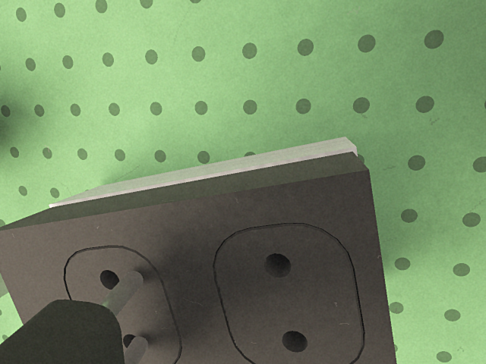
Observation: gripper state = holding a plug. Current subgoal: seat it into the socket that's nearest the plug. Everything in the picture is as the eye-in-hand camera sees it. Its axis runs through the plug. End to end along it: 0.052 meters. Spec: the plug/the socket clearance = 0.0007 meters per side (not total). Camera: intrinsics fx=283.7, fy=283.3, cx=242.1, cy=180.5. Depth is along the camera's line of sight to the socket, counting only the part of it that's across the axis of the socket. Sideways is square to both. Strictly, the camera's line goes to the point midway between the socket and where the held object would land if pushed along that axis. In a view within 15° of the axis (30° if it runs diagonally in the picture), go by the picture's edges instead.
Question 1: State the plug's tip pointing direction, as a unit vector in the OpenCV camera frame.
[0.13, -0.25, 0.96]
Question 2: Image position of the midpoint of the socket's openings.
(121, 312)
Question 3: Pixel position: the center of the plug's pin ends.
(138, 310)
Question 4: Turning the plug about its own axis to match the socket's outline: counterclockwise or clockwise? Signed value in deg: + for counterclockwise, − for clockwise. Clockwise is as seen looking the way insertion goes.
14
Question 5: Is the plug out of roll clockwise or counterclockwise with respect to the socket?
clockwise
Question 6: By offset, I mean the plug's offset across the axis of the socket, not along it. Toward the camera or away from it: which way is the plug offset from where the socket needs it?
Toward
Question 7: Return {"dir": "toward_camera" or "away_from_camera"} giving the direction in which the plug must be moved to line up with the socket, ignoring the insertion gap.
{"dir": "away_from_camera"}
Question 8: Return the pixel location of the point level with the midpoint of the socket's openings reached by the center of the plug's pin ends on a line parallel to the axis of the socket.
(139, 309)
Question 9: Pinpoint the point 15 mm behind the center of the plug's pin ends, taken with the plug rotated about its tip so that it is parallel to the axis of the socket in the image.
(95, 361)
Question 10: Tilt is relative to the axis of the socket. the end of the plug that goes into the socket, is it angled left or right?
left
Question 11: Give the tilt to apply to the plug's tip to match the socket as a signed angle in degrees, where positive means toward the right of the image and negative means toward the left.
+4°
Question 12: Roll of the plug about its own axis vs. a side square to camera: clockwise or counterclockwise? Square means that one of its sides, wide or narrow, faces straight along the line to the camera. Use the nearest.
counterclockwise
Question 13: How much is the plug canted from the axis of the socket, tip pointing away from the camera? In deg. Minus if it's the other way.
4
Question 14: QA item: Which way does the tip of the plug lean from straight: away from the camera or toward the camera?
The tip leans 4° away from the camera.
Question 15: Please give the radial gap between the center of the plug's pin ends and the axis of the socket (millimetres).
5.8 mm
